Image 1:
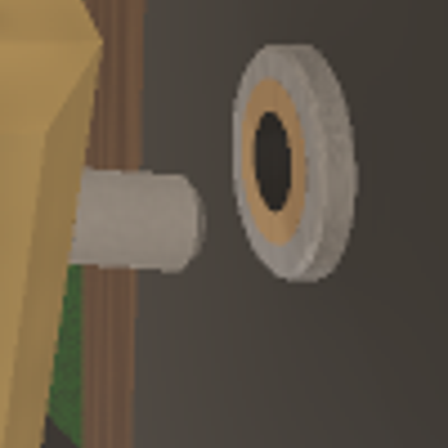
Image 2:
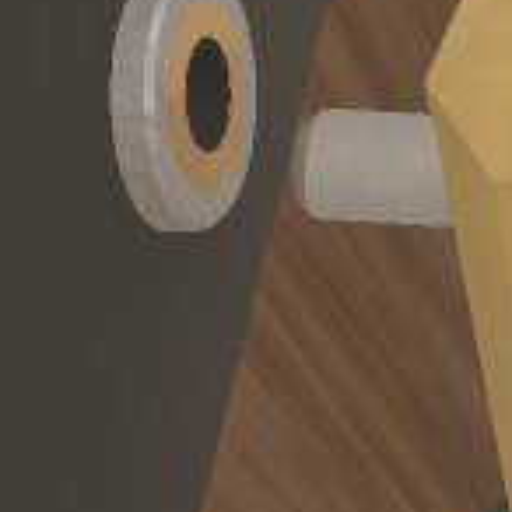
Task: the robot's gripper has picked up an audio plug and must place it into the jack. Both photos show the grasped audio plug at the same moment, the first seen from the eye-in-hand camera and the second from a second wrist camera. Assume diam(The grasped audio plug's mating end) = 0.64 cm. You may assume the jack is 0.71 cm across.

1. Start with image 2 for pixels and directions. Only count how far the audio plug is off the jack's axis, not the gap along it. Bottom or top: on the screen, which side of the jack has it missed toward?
bottom
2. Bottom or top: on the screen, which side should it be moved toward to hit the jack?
top
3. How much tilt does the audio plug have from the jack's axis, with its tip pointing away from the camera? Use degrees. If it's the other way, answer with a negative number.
-4
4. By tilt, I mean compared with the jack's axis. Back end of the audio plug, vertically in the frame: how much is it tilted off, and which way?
5°, down
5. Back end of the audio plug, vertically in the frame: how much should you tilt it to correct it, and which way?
5°, up
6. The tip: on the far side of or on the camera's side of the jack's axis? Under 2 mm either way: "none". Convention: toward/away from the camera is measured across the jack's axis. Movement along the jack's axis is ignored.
Camera's side
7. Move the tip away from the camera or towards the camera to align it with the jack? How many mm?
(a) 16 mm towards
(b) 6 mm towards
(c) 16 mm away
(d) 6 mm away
d
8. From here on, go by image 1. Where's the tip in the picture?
[191, 224]
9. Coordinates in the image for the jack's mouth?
[272, 161]
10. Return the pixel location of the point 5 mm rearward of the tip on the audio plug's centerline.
[118, 218]
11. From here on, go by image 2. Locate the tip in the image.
[304, 161]
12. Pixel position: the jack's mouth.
[208, 94]
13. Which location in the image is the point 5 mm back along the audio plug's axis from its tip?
[392, 167]
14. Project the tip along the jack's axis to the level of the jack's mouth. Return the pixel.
[168, 165]
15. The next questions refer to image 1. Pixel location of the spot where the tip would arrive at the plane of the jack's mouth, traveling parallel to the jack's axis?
[310, 221]
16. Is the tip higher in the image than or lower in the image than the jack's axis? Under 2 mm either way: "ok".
Lower
